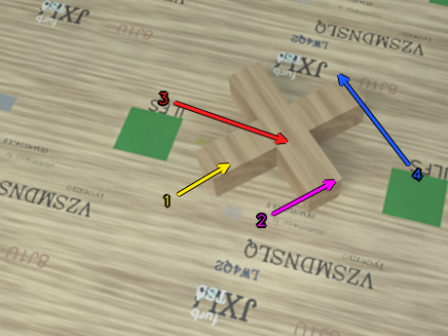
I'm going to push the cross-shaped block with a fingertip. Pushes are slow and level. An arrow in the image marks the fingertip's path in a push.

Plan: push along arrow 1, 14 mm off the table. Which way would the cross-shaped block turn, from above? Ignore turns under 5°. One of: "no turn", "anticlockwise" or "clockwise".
no turn
